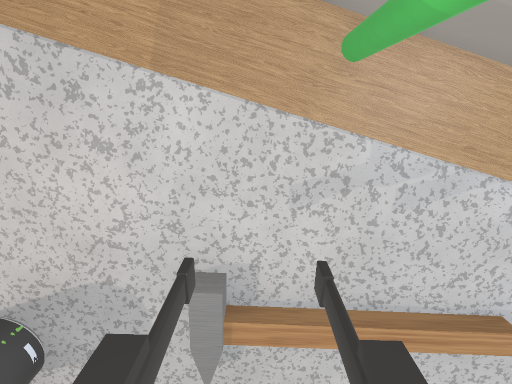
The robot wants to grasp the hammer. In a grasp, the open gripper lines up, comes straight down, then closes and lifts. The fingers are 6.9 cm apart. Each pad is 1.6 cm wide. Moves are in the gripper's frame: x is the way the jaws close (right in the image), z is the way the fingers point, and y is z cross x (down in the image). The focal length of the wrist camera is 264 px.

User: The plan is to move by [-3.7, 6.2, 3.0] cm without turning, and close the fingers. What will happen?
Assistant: The fingers miss it, and close on air.
